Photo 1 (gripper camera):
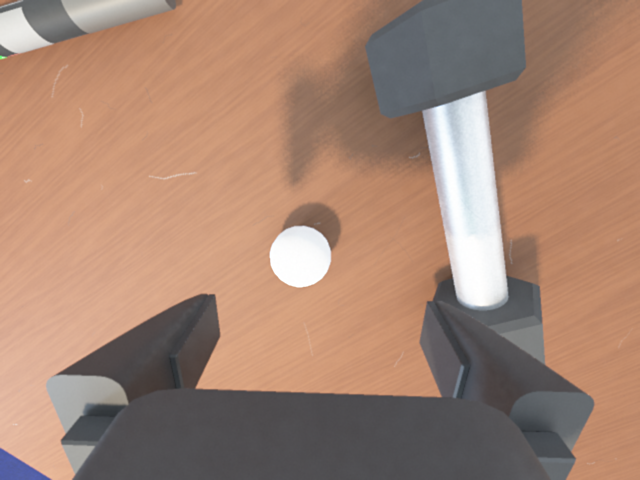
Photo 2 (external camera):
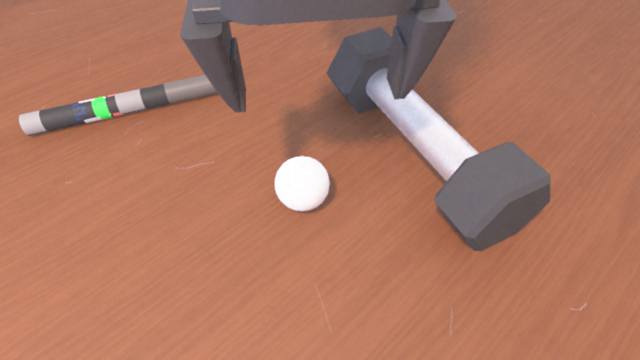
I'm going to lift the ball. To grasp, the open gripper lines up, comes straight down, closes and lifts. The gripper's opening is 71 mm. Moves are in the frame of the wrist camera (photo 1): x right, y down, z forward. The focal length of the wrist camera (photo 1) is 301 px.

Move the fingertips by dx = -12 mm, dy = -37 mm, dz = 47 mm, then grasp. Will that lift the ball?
No.

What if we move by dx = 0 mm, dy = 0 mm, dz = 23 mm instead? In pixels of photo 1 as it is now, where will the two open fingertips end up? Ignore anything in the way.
[237, 301] and [403, 306]
